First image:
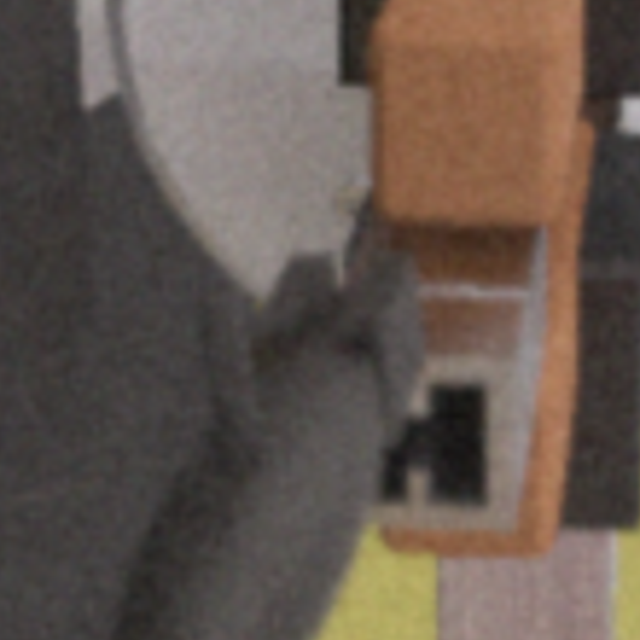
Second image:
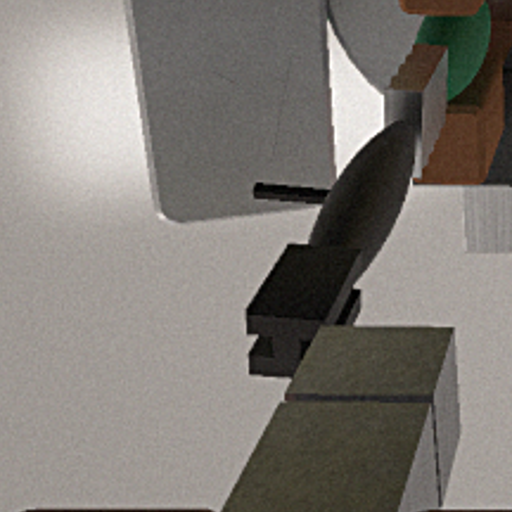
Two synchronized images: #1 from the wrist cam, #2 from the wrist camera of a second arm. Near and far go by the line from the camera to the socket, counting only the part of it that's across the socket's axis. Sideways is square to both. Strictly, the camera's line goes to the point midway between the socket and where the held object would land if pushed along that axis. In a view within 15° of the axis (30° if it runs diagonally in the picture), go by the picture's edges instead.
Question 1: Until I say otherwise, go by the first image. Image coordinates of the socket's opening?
(417, 443)
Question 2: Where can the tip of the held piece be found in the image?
(360, 304)
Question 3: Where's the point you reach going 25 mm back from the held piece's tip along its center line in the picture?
(246, 558)
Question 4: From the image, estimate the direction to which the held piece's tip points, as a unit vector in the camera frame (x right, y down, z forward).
[0.03, -0.36, 0.93]
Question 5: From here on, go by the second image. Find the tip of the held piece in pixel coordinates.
(286, 348)
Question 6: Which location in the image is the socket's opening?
(392, 380)
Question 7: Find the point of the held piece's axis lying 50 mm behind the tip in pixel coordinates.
(422, 98)
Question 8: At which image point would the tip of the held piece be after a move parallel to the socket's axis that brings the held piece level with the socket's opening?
(284, 350)
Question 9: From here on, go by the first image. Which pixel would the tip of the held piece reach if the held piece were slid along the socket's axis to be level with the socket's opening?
(361, 301)
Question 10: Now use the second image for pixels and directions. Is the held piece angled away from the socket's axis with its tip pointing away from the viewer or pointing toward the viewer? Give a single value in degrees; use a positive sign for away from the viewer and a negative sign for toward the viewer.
+2
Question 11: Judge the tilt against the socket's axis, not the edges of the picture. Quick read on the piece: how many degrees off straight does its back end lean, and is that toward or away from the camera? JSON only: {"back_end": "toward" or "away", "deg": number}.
{"back_end": "toward", "deg": 2}
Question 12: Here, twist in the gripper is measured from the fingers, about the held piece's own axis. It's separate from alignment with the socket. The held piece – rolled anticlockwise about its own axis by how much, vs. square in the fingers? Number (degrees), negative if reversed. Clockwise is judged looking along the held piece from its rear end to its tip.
+5
